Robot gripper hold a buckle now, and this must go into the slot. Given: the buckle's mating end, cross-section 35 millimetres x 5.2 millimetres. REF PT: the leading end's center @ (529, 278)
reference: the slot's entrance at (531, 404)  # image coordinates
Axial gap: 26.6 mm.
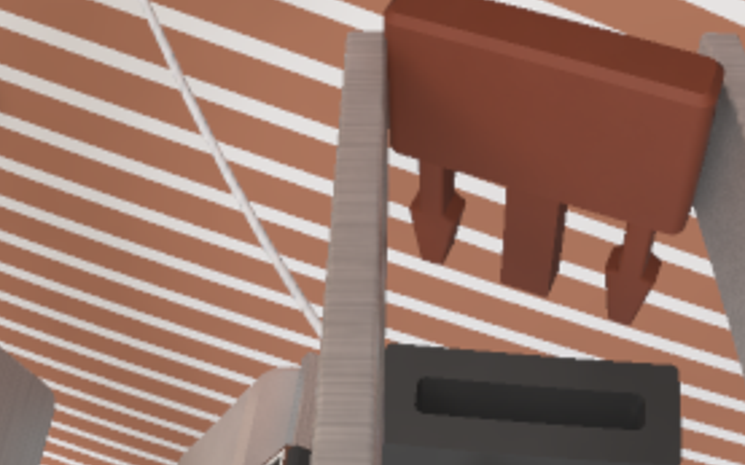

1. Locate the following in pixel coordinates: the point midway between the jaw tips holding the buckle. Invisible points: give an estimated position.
(540, 96)
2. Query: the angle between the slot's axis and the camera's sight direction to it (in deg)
30.2
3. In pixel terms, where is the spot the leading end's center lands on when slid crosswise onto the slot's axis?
(551, 309)
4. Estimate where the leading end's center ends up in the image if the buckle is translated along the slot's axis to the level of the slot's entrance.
(512, 376)
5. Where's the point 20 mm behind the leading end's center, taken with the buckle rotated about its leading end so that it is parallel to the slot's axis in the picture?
(544, 185)
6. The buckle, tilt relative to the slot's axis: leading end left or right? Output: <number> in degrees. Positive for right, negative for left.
2.0
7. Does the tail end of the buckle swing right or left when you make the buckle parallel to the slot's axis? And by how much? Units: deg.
2.0 degrees right
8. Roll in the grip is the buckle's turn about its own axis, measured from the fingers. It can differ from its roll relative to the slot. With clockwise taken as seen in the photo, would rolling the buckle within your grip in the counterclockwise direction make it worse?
No
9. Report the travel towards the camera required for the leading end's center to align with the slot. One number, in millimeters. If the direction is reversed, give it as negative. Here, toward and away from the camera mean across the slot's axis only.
5
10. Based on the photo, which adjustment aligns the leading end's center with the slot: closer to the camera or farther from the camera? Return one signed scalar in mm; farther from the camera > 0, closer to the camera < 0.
-5
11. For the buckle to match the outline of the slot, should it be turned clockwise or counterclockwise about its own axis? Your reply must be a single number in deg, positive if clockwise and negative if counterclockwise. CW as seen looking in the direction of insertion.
-17.5
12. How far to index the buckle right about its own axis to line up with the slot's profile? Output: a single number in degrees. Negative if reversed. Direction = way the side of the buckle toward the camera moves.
17.5
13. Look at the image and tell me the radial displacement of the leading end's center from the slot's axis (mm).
6
